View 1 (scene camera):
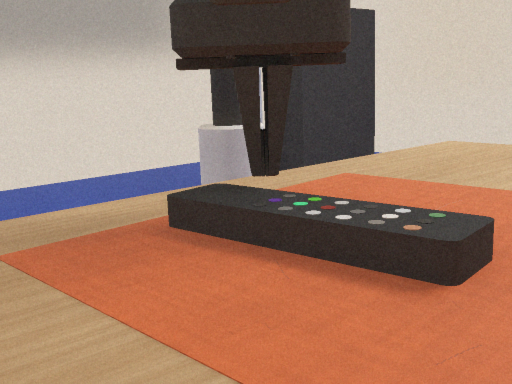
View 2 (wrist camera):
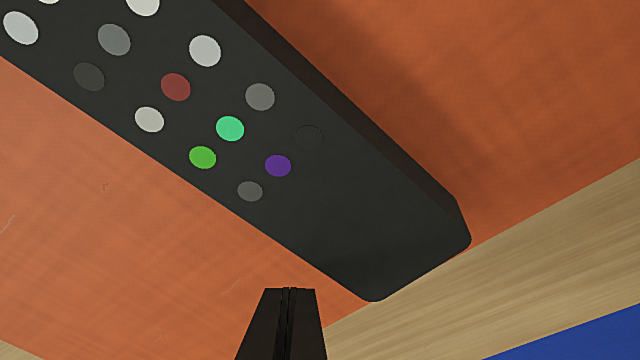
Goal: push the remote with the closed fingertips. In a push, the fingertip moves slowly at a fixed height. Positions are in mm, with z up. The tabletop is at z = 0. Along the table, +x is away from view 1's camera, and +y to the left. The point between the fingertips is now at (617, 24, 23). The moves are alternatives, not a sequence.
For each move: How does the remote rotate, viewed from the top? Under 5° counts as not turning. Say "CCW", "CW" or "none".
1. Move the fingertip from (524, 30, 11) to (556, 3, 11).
none
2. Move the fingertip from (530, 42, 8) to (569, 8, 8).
CW
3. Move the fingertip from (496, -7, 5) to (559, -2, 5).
CCW
